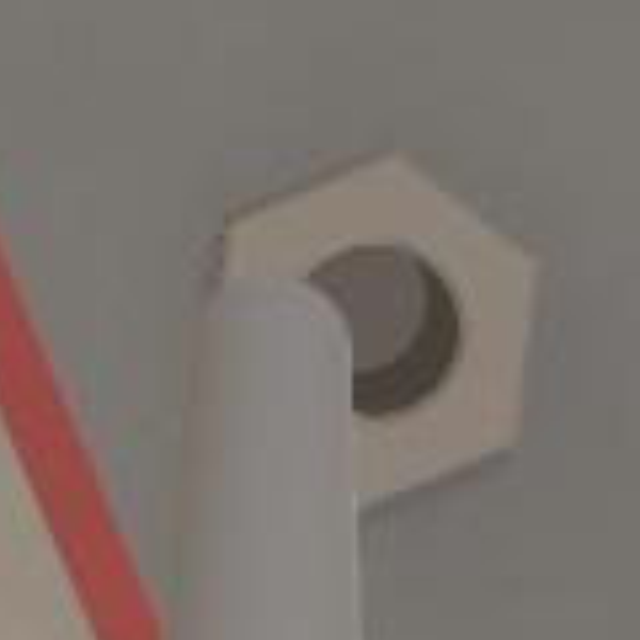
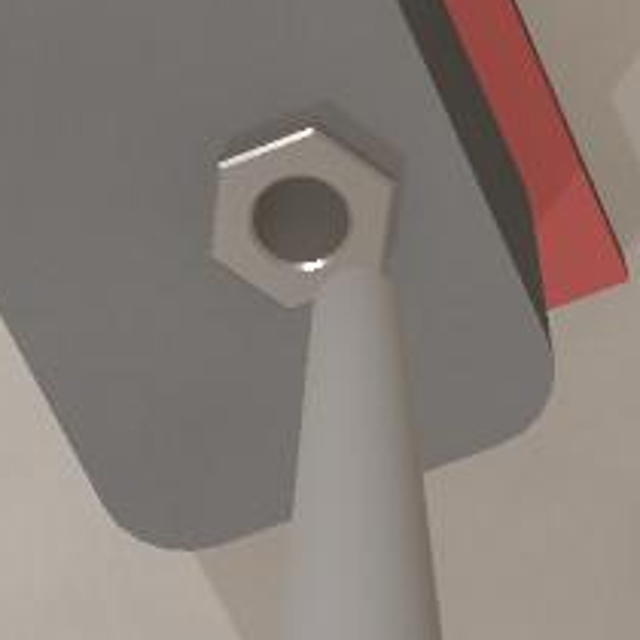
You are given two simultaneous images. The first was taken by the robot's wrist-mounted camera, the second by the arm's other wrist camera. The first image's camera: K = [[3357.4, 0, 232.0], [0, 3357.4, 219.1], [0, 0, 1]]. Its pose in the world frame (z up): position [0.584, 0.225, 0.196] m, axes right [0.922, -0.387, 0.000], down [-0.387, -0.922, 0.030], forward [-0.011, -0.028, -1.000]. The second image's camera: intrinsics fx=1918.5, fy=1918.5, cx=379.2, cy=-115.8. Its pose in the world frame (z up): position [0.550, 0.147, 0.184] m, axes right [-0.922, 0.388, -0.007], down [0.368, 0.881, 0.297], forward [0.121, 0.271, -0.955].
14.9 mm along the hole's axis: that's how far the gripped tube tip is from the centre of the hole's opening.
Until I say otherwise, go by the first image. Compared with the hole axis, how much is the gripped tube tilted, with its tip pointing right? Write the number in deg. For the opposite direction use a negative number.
1
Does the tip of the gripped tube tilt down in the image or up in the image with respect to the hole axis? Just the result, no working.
Up
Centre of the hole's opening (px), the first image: (373, 330)
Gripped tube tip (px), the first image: (269, 351)
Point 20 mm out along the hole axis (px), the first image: (393, 361)
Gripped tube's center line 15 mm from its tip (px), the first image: (264, 494)
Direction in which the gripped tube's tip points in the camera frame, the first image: [0.02, -0.33, 0.94]
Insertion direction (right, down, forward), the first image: [0.00, -0.03, 1.00]
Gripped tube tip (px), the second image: (357, 313)
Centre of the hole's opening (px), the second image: (300, 222)
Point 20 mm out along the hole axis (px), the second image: (288, 347)
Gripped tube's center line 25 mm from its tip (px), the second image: (358, 399)
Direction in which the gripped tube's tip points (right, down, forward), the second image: [-0.01, 0.00, 1.00]
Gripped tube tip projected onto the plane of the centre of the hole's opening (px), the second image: (361, 223)
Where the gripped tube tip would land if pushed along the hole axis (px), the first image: (265, 329)
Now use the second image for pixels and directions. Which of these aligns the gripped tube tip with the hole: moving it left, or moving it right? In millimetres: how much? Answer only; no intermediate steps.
5.1 mm left
